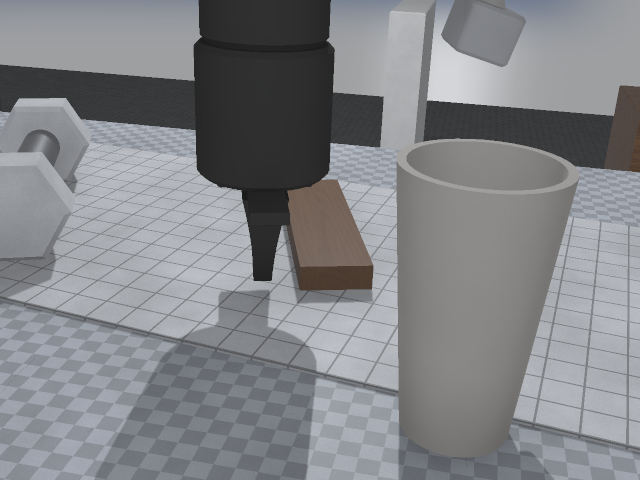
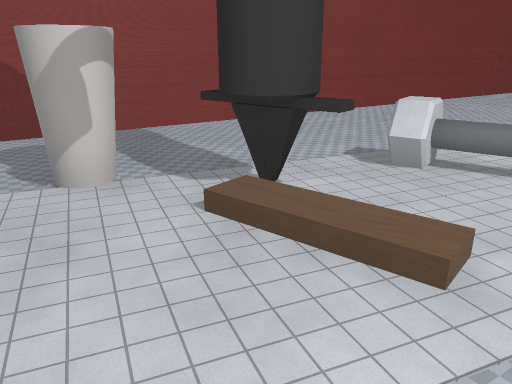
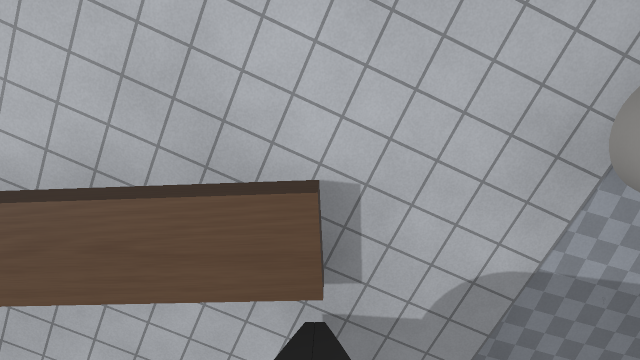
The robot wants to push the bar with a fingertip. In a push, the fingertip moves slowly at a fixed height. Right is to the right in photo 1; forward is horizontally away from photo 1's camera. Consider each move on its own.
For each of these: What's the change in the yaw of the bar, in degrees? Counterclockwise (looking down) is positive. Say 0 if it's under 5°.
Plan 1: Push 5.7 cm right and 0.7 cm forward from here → 25
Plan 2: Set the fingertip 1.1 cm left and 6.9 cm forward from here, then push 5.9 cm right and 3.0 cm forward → -32
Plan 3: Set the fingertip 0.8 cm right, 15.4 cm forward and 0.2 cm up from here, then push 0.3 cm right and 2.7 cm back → 0
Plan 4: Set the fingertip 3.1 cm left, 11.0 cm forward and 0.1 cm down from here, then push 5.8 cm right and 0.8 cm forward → -18
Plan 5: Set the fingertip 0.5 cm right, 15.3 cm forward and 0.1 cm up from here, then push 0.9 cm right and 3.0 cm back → 0
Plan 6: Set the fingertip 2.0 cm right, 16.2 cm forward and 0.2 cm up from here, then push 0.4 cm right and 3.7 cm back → 0
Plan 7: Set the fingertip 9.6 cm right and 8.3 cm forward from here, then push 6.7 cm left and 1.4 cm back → 0
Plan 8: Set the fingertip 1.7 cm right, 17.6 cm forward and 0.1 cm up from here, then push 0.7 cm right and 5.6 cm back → 0
